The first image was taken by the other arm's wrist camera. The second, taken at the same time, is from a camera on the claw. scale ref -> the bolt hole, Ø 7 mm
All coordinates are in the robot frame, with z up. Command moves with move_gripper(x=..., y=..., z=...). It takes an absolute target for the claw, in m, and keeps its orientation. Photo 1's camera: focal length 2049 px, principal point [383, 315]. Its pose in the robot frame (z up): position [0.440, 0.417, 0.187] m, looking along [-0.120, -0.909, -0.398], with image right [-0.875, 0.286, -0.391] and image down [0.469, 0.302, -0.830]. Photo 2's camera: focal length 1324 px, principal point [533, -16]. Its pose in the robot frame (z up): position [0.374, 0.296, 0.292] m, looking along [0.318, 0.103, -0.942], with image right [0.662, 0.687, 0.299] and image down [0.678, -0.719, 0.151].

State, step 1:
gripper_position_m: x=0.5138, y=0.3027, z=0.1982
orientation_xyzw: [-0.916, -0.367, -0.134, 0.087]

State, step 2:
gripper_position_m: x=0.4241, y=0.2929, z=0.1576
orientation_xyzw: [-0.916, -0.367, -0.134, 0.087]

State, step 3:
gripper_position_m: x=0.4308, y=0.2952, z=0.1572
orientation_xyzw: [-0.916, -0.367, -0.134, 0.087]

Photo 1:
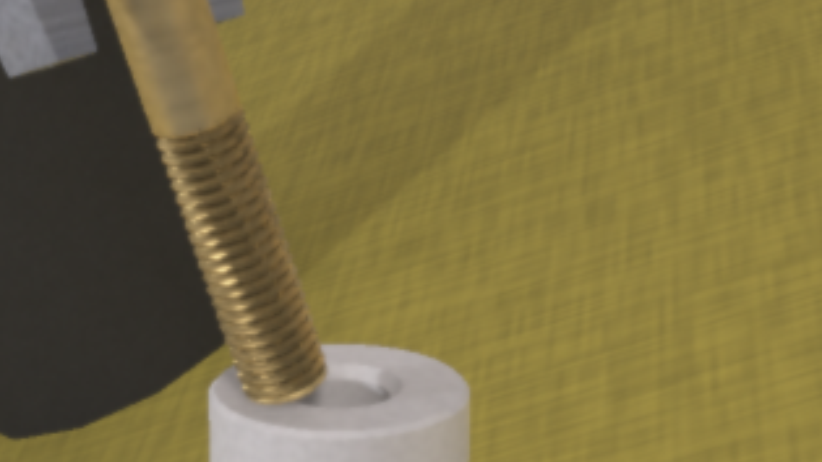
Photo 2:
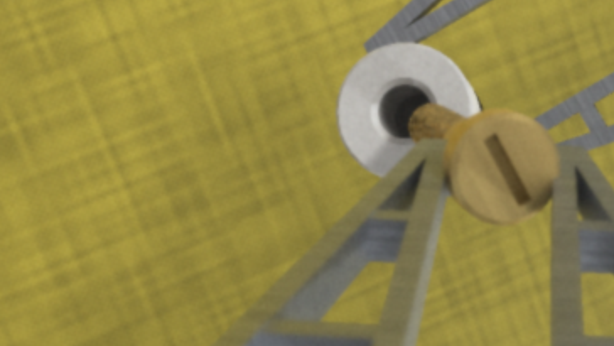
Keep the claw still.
move_gripper(x=0.4308, y=0.2952, z=0.1572)

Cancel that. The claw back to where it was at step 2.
move_gripper(x=0.4241, y=0.2929, z=0.1576)

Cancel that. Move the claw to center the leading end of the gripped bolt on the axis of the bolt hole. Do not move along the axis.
move_gripper(x=0.4273, y=0.2942, z=0.1556)
